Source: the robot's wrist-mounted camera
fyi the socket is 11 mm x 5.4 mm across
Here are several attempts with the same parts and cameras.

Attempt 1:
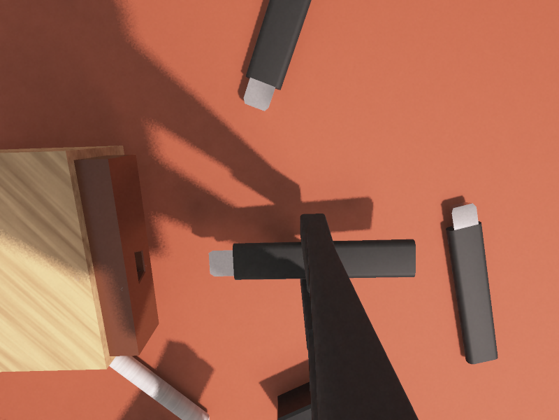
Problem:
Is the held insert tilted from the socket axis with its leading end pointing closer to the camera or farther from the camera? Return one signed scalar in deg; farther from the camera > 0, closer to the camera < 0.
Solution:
+4

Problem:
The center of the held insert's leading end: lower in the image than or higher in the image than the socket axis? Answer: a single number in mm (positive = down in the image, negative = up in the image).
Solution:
-0.1

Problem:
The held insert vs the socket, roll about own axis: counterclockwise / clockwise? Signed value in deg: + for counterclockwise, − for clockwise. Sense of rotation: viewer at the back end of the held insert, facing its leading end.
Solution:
-8

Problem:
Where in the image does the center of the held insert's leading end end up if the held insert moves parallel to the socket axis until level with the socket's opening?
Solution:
(147, 263)

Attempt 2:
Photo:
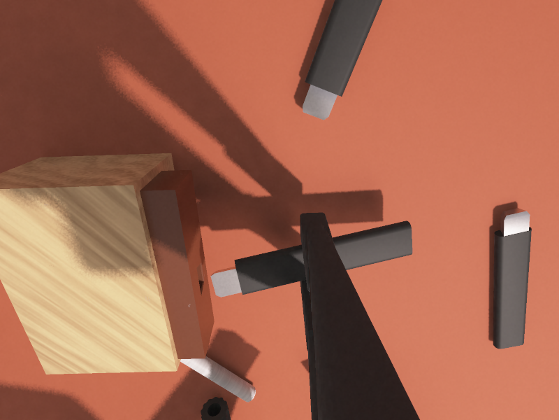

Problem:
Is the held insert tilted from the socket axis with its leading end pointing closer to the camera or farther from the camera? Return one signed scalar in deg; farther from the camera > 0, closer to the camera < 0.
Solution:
-3

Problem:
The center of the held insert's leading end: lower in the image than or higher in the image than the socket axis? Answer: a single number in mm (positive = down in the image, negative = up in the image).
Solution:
+2.3

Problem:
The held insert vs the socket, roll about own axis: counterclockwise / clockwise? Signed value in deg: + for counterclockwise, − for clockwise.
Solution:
-6

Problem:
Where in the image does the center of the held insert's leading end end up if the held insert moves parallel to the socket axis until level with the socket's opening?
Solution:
(198, 283)
